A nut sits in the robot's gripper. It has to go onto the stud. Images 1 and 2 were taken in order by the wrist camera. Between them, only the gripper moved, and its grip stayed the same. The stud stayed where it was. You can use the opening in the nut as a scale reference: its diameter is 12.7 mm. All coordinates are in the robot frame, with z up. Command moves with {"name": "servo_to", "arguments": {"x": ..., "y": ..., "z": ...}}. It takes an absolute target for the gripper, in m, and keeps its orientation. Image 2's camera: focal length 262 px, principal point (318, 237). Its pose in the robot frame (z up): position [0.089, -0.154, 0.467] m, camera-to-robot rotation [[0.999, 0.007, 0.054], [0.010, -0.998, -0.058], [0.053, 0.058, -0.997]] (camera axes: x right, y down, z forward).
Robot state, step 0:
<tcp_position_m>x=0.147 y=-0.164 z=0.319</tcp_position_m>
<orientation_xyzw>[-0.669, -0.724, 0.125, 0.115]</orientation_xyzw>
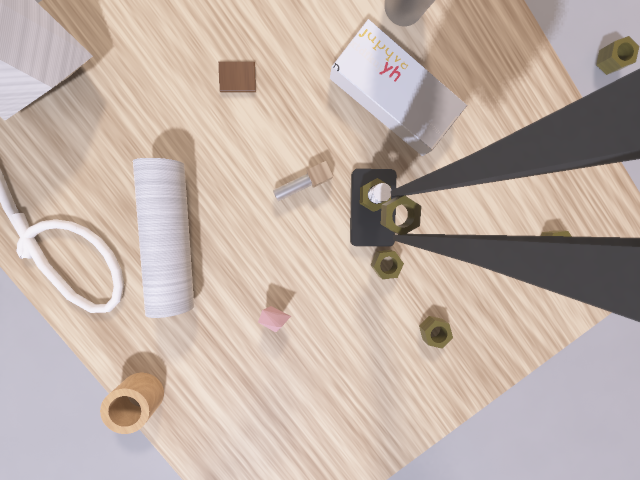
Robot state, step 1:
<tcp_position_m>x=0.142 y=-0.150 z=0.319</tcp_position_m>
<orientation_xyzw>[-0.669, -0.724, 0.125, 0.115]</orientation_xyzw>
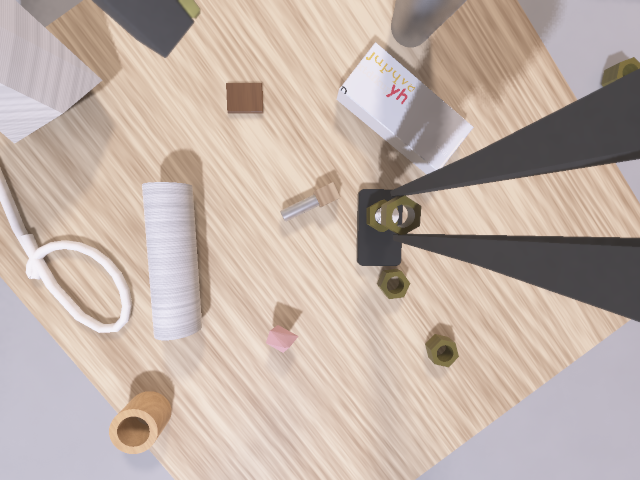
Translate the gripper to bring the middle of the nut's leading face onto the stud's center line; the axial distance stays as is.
{"name": "servo_to", "arguments": {"x": 0.142, "y": -0.150, "z": 0.319}}
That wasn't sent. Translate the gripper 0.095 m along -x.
{"name": "servo_to", "arguments": {"x": 0.047, "y": -0.150, "z": 0.319}}
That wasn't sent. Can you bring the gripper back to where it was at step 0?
{"name": "servo_to", "arguments": {"x": 0.147, "y": -0.164, "z": 0.319}}
